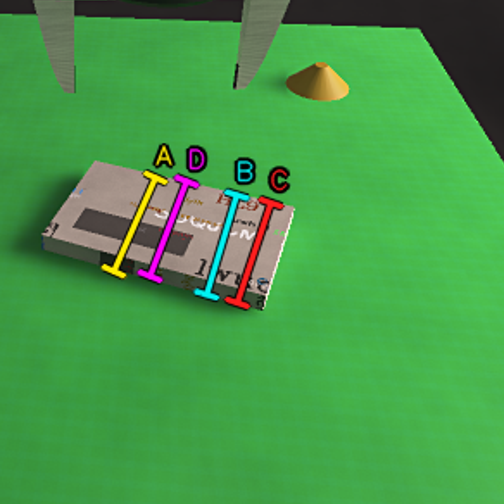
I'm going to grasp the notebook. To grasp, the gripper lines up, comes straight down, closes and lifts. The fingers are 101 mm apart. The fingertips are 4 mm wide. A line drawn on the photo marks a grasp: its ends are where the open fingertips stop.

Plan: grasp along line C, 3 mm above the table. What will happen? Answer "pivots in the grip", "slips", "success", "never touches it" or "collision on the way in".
success
